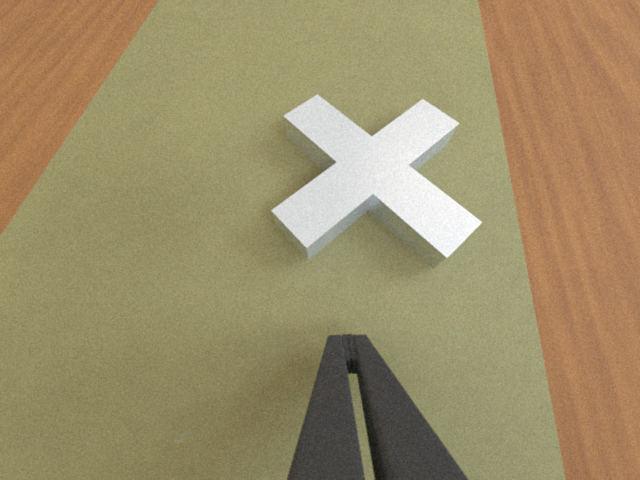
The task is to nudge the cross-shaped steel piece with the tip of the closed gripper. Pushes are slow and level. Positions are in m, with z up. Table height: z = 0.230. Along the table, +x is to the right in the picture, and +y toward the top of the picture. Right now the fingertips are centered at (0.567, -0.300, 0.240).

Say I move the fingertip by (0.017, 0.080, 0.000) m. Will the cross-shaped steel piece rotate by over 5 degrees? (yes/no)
no

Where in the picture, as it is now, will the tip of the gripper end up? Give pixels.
(372, 180)

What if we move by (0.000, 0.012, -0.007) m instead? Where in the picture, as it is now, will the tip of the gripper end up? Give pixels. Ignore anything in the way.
(344, 314)

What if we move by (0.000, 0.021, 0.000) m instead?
(344, 290)
